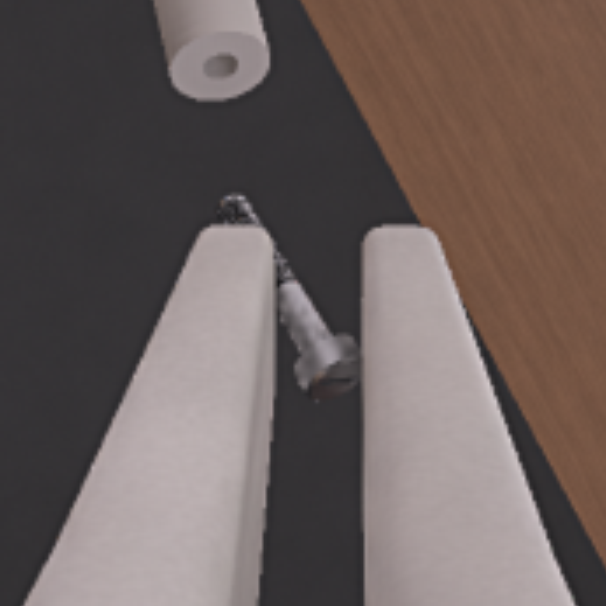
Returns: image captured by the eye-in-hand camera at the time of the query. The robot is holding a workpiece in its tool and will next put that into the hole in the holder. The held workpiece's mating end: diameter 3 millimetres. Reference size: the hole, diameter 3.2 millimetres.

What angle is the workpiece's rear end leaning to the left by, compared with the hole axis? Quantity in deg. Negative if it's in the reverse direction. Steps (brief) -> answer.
Leading end at x=230, y=205
10 mm back along its center line: x=283, y=290
If it were straight, that would be at x=252, y=299
The difference has a component of 31.9 px to the right
At about 11.9 px/mm, that's 31.9 / 11.9 = 2.7 mm
Its rear end leans asin(2.7 / 10) = 16° that way, so its leading end points to the left
Answer: -16
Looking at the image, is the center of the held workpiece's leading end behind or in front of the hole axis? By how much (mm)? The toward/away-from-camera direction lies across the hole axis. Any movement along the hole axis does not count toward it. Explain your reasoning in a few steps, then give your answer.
Leading end at x=230, y=205, hole at x=220, y=66
Gap along the axis ≈ 10.9 mm
Pushed straight in, it lands at x=207, y=109
Its miss has a component of 38.3 px away from the viewer
Scale that way ≈ 7.34 px/mm
Offset = 38.3 / 7.34 = 5.2 mm
Answer: Behind, 5.2 mm
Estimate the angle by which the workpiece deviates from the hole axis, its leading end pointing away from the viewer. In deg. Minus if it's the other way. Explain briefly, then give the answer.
If it were straight, the workpiece would be seen about 54° from end-on
It's seen about 57° from end-on
Its rear end leans 57 - 54 = 3° away from the viewer, so its leading end points toward the viewer
Answer: -3
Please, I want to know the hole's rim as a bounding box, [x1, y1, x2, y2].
[202, 54, 238, 79]
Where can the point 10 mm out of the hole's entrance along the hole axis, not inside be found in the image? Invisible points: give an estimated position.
x=242, y=155
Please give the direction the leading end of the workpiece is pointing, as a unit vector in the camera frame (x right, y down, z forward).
[-0.48, -0.76, 0.43]
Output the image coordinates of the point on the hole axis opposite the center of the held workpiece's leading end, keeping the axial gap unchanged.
x=244, y=164
